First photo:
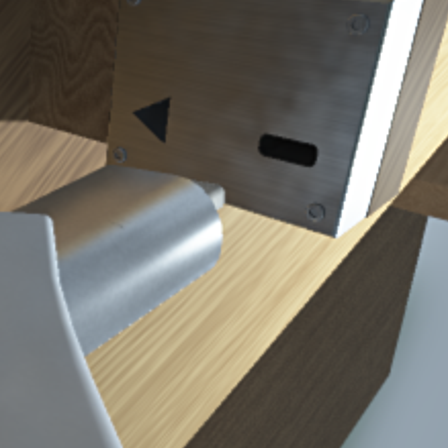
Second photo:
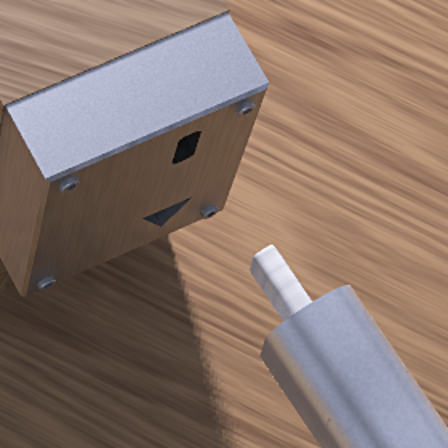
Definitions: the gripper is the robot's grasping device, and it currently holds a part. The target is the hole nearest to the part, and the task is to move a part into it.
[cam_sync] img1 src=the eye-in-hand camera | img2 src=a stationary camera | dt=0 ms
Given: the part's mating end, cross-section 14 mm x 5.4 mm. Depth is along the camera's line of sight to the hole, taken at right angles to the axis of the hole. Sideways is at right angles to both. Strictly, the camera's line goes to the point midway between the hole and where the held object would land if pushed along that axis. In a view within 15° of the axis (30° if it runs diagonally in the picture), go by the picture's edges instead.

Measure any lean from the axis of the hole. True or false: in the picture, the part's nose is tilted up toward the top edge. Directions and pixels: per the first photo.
True

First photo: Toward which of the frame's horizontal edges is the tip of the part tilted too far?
Toward the top edge

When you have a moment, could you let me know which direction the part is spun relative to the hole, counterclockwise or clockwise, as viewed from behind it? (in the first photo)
Counterclockwise

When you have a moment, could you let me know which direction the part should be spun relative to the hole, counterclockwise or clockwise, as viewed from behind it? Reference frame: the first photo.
Clockwise

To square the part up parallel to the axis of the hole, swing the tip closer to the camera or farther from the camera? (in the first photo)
Farther

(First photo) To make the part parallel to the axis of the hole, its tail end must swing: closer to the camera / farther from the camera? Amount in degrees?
Closer, 6°

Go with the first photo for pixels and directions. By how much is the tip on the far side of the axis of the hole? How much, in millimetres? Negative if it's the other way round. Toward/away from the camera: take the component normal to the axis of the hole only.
8

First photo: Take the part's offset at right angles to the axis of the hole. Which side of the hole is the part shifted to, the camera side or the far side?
The far side, 8 mm.
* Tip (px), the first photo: (197, 191)
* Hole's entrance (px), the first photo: (287, 150)
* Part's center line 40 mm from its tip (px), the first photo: (73, 263)
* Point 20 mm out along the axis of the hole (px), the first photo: (246, 171)
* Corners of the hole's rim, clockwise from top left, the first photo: (260, 131), (320, 145), (314, 169), (256, 154)
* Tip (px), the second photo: (261, 257)
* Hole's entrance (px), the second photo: (186, 147)
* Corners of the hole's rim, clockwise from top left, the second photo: (179, 138), (202, 128), (193, 156), (170, 166)
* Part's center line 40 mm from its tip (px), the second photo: (365, 411)
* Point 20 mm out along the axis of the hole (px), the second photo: (230, 224)
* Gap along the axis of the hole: 28 mm
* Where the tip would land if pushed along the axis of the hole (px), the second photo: (201, 152)
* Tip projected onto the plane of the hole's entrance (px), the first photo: (255, 161)
